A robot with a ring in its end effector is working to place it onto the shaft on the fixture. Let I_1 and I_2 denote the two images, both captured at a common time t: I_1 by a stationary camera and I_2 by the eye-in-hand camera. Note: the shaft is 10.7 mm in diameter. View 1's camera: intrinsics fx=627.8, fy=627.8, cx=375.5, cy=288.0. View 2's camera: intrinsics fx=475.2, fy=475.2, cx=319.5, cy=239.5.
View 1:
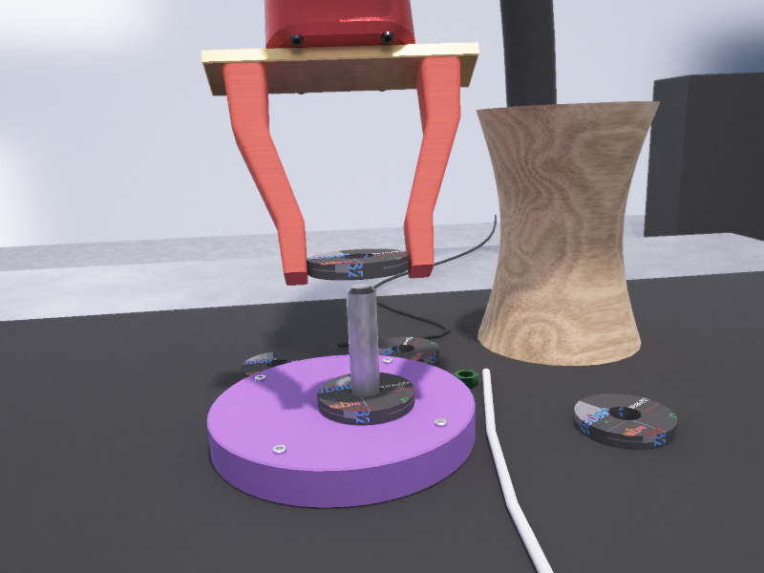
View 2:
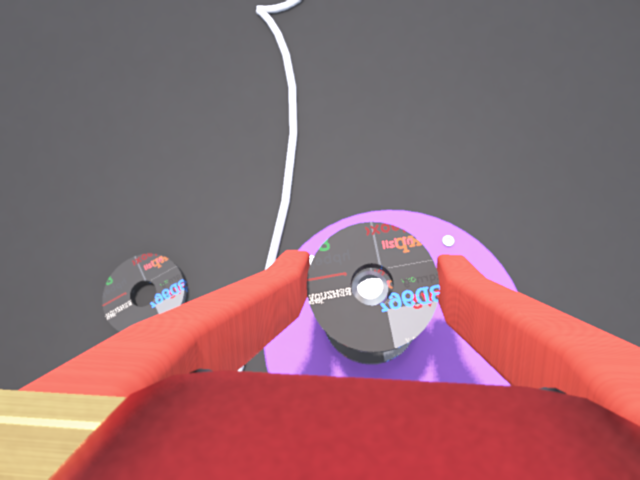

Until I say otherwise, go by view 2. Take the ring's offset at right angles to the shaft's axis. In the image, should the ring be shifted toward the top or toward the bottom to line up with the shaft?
Toward the top

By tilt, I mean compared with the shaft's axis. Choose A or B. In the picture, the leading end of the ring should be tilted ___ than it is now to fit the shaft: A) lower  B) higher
A

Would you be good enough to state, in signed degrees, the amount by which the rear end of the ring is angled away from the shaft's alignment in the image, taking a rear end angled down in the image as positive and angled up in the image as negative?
+3°
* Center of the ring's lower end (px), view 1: (358, 270)
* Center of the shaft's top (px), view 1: (360, 286)
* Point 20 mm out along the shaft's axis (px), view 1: (358, 230)
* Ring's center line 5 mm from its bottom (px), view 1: (357, 257)
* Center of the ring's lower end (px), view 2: (371, 287)
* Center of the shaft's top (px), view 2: (370, 286)
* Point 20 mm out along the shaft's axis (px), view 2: (370, 266)
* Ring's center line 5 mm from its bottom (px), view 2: (372, 284)
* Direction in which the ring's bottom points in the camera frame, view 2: [0.09, 0.30, 0.95]
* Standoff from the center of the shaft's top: 5 mm
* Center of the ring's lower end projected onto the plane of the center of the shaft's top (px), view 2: (371, 292)
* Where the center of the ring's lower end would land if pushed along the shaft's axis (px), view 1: (359, 285)

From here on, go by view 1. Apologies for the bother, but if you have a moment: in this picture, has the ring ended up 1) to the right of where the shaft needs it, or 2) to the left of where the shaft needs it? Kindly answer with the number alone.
2

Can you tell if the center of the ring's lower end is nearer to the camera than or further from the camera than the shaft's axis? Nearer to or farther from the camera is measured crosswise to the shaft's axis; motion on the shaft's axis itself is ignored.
Further
